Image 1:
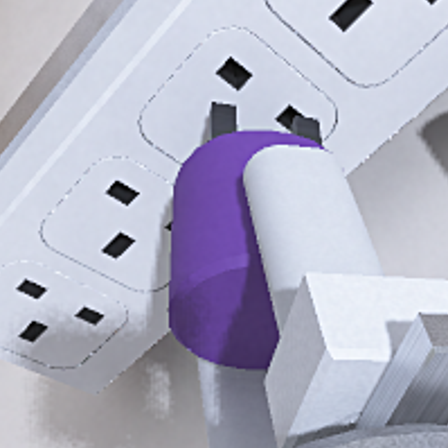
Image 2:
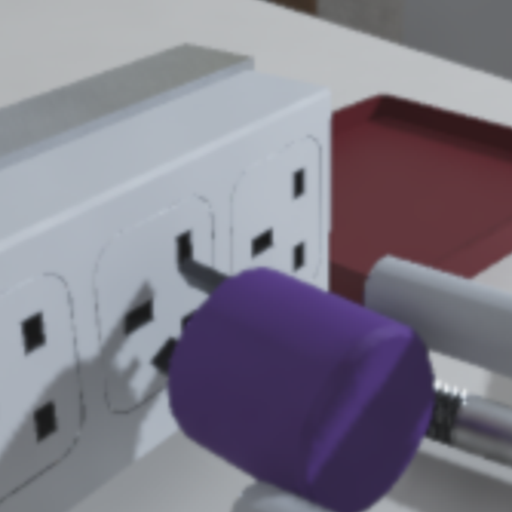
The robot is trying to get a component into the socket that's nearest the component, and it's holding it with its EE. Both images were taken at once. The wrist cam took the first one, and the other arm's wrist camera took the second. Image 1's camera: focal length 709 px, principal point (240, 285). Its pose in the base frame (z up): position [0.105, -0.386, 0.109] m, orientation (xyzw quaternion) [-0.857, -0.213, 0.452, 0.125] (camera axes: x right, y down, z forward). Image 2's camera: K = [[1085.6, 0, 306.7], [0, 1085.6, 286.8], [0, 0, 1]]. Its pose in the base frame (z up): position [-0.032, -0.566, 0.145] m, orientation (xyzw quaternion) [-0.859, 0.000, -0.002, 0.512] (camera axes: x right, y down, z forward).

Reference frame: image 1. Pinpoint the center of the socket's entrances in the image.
(240, 122)
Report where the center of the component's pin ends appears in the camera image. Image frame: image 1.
(255, 143)
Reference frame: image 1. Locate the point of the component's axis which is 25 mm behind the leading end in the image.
(259, 210)
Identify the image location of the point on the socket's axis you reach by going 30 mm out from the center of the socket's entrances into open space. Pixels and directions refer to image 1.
(257, 190)
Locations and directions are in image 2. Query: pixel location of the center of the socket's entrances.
(160, 304)
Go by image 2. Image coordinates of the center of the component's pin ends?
(182, 328)
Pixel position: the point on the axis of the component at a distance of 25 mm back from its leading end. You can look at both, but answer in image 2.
(256, 367)
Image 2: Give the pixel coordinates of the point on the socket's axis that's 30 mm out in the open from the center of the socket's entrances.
(263, 342)
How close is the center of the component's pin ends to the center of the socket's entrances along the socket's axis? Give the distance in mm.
6.2 mm
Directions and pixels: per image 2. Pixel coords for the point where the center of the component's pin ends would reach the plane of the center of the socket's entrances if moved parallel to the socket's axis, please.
(162, 320)
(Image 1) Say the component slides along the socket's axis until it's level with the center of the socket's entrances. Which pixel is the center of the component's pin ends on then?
(251, 130)
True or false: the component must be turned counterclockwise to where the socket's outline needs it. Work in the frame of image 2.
False
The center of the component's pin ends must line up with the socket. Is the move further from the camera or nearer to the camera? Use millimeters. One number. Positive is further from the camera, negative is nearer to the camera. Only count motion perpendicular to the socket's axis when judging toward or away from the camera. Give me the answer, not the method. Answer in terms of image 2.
-2.8
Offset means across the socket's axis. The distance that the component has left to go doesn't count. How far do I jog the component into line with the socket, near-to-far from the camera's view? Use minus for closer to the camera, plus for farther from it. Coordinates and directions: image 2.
-2.8 mm
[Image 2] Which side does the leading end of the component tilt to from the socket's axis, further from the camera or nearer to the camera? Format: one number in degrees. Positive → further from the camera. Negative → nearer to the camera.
7.2
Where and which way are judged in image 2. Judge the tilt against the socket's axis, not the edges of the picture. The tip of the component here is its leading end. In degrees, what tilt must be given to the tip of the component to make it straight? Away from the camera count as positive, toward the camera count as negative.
-7.2°
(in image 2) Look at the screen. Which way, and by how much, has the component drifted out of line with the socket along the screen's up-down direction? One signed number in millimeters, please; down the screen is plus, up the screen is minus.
+3.4 mm
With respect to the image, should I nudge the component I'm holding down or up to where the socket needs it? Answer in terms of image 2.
up
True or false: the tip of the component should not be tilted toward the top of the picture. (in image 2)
True
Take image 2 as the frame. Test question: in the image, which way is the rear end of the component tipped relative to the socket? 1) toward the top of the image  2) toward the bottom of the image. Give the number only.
2
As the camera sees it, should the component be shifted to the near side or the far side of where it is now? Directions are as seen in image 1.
the near side
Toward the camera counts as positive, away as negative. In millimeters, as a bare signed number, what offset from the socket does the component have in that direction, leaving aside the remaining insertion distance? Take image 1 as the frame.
-3.6
